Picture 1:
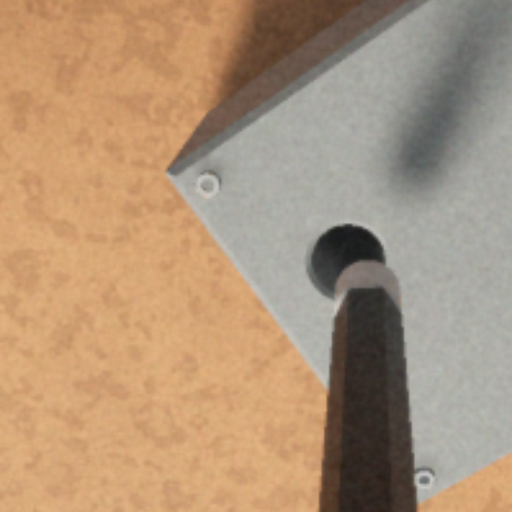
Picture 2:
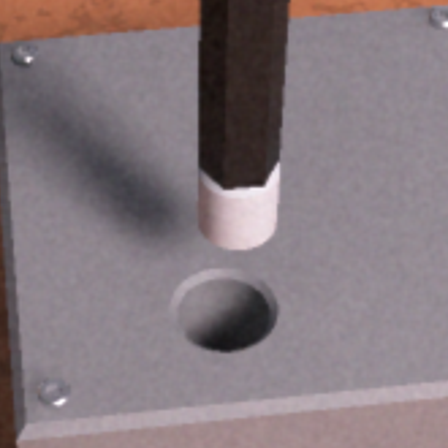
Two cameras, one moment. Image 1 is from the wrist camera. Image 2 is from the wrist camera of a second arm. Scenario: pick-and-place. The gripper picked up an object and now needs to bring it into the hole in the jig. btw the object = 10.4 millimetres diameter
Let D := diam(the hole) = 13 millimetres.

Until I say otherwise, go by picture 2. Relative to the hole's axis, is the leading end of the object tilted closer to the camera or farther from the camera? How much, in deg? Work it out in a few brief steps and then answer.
If it were straight, the object would be seen about 42° from end-on
It's seen about 42° from end-on
Its rear end leans 42 - 42 = 0°
Answer: 0 degrees
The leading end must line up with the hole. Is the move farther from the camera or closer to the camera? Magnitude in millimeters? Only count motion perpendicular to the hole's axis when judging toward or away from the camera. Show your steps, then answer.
Picture 2: leading end at (236, 225), hole at (223, 309)
Picture 1: leading end at (367, 289), hole at (348, 262)
Let g be the gap along the axis, d the offset away from picture 2's camera, and s the offset to the right in picture 2
s ≈ 1.4 mm
In picture 2 it looks 11.2 mm out along the axis: 0.63 g + 0.78 d = 11.2
In picture 1 it looks 3.4 mm across the axis (right is positive): 0.89 d + 0.46 s = 3.4
Solving: g = 13.9 mm, d = 3.1 mm
Answer: 3.1 mm closer
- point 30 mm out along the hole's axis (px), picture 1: (344, 326)
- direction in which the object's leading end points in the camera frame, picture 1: [0.00, -0.45, 0.89]
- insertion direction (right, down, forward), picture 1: [0.00, -0.45, 0.89]
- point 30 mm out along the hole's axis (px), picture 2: (228, 156)
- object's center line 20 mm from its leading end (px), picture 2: (240, 116)
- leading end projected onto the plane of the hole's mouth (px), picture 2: (234, 292)
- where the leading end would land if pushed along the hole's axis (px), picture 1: (367, 262)
